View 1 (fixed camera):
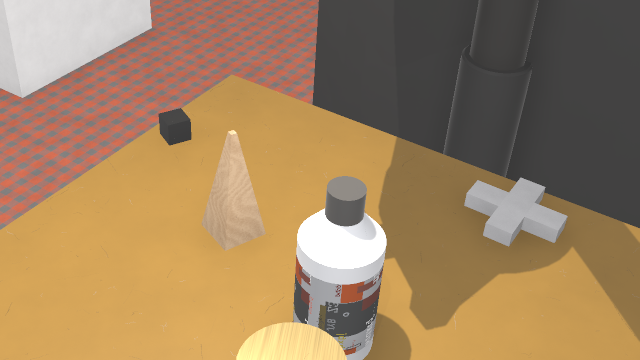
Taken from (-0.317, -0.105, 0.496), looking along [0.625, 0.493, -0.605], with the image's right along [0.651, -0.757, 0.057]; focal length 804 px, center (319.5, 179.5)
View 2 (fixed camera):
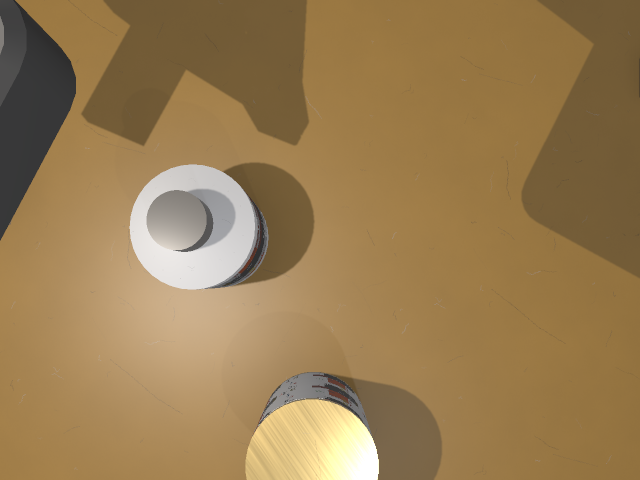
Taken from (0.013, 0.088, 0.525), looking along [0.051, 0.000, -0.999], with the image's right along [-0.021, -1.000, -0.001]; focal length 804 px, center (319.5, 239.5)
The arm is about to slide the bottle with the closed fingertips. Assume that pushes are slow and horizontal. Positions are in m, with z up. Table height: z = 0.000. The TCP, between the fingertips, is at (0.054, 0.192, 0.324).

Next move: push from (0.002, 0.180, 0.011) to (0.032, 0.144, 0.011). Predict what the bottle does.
It slides along, and stays upright.

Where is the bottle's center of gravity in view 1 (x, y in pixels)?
(337, 281)
